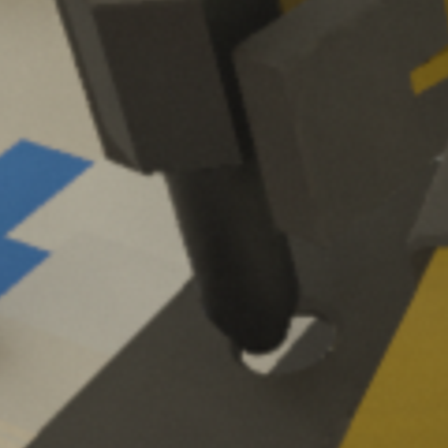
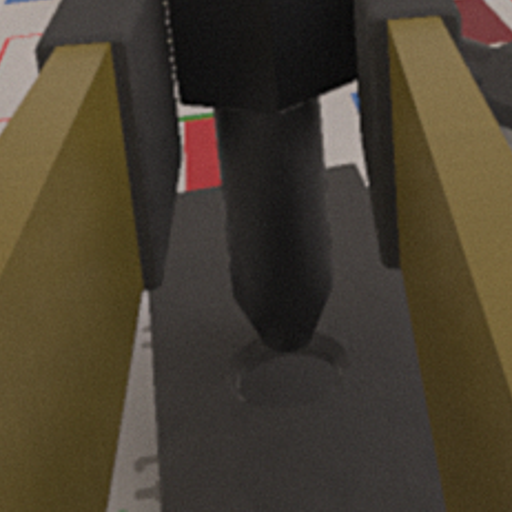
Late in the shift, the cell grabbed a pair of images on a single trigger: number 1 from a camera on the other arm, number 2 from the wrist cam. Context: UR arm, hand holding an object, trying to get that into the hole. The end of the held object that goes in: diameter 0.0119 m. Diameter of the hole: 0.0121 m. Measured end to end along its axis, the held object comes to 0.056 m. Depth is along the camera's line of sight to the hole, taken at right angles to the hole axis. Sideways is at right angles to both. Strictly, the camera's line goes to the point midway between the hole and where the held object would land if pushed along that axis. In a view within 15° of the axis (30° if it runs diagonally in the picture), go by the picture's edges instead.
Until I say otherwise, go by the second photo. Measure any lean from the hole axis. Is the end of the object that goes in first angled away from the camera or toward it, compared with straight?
away
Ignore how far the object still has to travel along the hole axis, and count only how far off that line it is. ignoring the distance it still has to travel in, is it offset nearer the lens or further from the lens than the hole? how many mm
further from the lens, 3.4 mm
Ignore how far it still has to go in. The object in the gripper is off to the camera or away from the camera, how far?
Away from the camera, 3.4 mm.
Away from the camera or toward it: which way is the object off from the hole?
away
